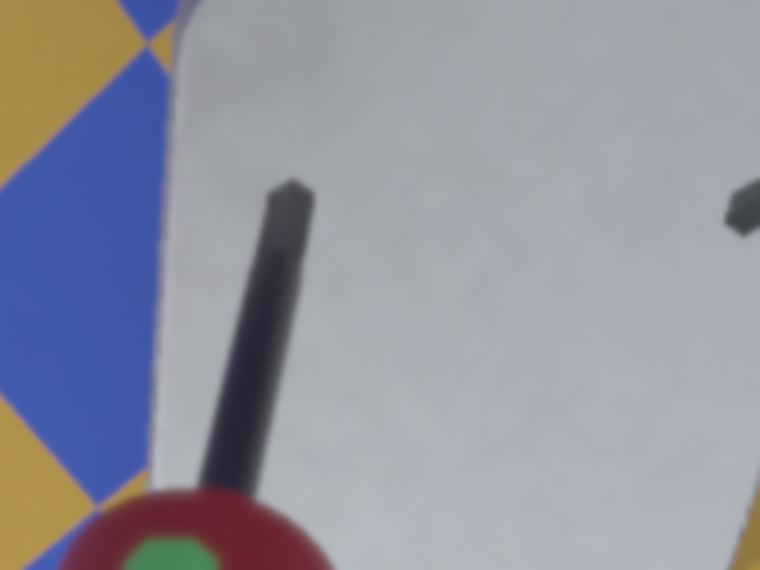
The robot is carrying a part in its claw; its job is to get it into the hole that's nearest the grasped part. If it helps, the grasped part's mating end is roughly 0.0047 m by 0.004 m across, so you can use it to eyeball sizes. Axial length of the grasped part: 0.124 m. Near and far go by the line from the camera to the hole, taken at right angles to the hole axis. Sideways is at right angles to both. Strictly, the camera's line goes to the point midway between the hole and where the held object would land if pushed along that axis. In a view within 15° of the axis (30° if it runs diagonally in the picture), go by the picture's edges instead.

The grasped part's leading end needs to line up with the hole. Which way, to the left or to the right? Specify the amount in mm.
0.1 mm right
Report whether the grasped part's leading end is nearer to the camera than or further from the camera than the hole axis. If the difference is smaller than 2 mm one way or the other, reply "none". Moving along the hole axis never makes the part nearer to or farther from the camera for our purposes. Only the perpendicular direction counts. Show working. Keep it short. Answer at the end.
Tip at (290, 212), hole at (289, 208)
Gap along the axis ≈ 9.5 mm
Pushed straight in, it lands at (279, 171)
Its miss has a component of 38.1 px nearer to the camera
Scale that way ≈ 11.77 px/mm
Offset = 38.1 / 11.77 = 3.2 mm
So: nearer
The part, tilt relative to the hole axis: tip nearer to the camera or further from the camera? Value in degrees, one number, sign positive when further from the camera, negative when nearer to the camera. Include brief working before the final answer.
Tip at (290, 212)
30 mm back along its center line: (242, 423)
If it were straight, that would be at (331, 365)
The difference has a component of 27.0 px further from the camera
At about 12.91 px/mm, that's 27.0 / 12.91 = 2.1 mm
Its rear end leans asin(2.1 / 30) = 4° that way, so its tip points nearer to the camera
So: -4
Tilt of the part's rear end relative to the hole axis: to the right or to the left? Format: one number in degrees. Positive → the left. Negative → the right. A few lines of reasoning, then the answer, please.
Tip at (290, 212)
30 mm back along its center line: (242, 423)
If it were straight, that would be at (331, 365)
The difference has a component of 102.5 px to the left
At about 13.78 px/mm, that's 102.5 / 13.78 = 7.4 mm
Its rear end leans asin(7.4 / 30) = 14° that way, so its tip points to the right
So: 14
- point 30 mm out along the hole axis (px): (328, 351)
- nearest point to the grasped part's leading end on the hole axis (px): (301, 249)
